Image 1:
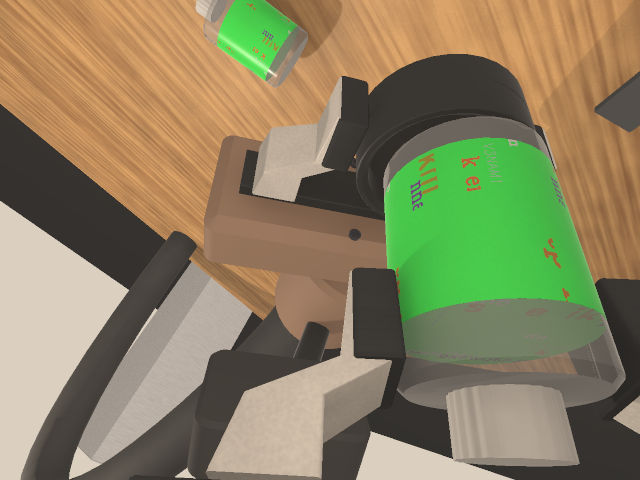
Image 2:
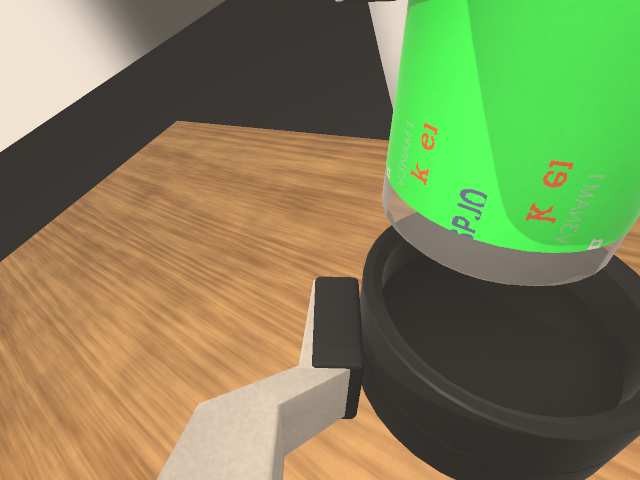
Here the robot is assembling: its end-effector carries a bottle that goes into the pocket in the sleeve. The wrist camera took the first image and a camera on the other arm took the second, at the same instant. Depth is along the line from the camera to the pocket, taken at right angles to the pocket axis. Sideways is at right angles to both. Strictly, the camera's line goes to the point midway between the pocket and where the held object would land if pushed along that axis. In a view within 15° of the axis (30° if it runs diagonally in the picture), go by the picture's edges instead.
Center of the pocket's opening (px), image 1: (443, 178)
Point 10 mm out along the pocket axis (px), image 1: (447, 202)
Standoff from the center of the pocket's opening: 8.5 mm
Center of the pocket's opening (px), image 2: (509, 288)
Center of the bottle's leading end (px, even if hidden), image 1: (460, 171)
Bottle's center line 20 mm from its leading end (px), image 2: (521, 121)
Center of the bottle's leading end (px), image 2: (488, 214)
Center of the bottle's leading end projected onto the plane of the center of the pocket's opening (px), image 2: (477, 245)
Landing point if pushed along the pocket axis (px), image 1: (456, 150)
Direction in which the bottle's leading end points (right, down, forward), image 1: [0.05, -0.85, 0.53]
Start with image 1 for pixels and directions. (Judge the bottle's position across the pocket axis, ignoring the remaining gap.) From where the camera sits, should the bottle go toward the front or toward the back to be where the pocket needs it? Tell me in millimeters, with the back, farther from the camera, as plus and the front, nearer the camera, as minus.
+11.7 mm
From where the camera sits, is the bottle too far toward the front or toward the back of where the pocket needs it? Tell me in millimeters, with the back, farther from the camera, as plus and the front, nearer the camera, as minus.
-11.7 mm
